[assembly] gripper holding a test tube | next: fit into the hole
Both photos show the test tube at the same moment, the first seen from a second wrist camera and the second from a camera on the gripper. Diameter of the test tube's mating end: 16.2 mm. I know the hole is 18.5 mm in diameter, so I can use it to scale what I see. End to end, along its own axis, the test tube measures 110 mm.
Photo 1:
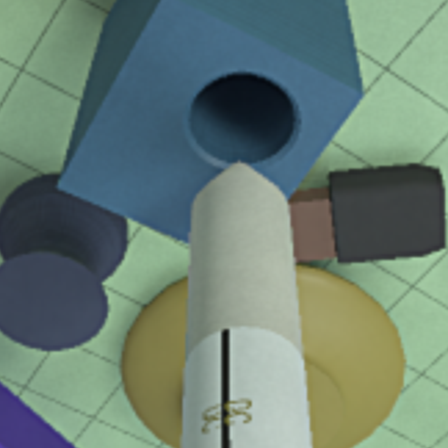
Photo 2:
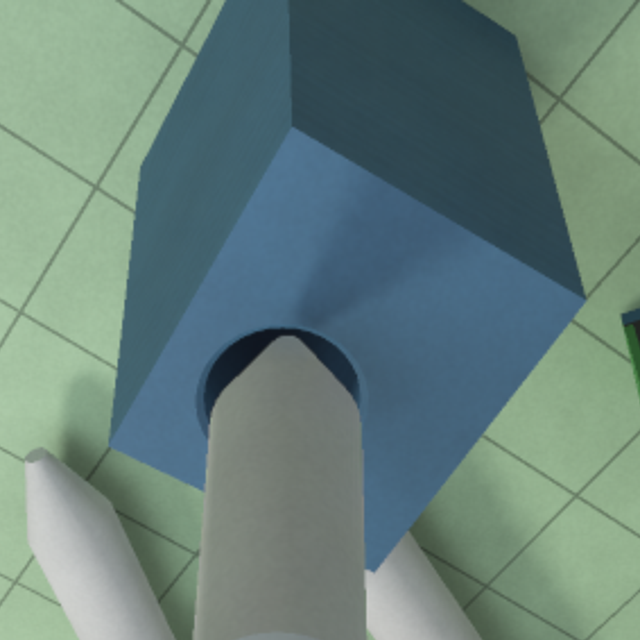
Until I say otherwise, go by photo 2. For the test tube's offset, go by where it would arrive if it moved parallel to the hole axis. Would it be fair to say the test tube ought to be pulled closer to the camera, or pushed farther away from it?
pushed
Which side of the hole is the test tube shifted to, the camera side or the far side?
The camera side, 8 mm.
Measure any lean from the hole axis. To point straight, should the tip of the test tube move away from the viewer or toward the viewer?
away
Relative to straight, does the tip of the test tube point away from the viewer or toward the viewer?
toward
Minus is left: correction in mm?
-1 mm
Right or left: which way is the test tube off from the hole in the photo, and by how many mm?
Right, 1 mm
